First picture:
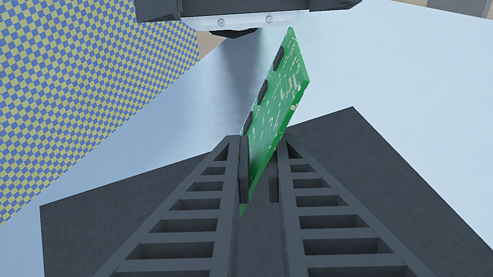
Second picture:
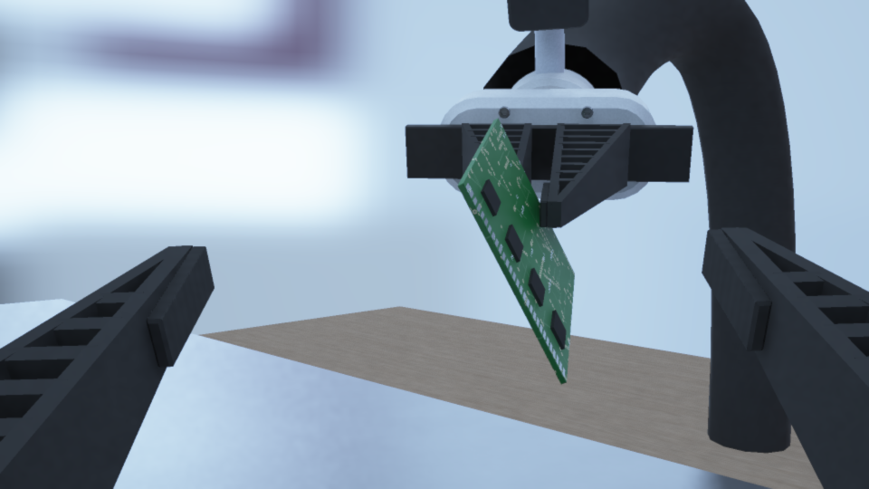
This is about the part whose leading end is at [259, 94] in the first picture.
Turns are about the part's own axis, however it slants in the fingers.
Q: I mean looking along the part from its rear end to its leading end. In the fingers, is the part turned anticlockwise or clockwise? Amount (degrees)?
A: 26° clockwise
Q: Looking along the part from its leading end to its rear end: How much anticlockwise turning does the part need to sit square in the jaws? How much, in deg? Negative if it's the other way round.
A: -26
